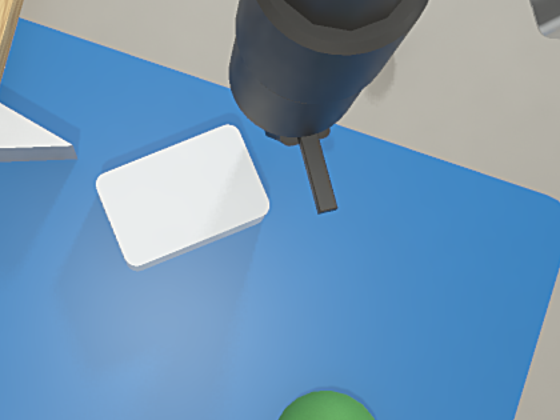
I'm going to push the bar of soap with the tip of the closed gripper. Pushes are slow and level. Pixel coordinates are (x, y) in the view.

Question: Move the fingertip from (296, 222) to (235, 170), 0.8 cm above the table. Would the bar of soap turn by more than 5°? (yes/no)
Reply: yes
